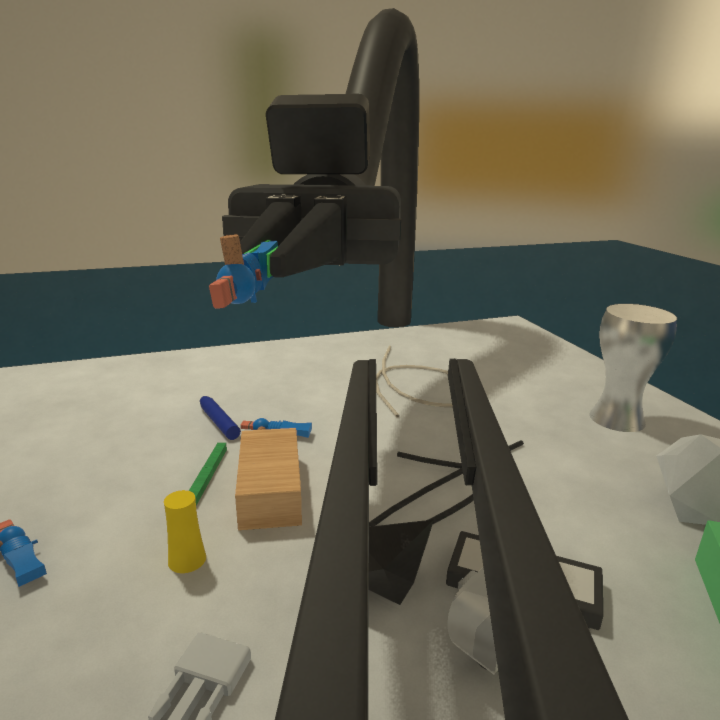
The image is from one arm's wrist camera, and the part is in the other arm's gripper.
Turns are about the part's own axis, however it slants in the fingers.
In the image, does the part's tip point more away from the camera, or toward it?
Toward
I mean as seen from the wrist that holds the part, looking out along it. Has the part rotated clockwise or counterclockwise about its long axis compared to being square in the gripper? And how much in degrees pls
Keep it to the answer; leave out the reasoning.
Clockwise, 6.8°
